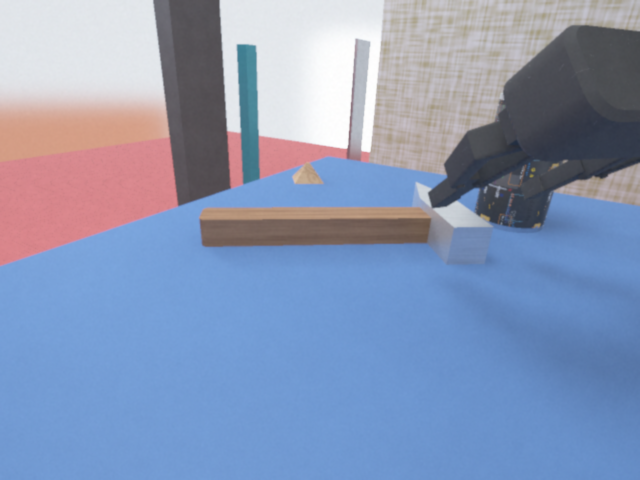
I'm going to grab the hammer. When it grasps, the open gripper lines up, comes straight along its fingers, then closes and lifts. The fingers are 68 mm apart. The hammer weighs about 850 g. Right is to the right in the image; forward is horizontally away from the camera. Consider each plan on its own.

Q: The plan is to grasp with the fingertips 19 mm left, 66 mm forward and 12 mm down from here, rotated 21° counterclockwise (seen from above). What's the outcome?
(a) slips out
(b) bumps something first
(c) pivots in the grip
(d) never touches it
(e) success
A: d

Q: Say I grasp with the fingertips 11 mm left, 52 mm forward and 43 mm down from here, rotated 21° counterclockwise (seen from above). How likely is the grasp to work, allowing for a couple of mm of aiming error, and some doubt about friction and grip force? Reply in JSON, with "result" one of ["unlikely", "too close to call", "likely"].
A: {"result": "too close to call"}

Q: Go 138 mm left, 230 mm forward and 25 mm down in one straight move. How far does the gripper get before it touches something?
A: All the way

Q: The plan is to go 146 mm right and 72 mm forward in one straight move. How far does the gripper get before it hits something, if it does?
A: All the way
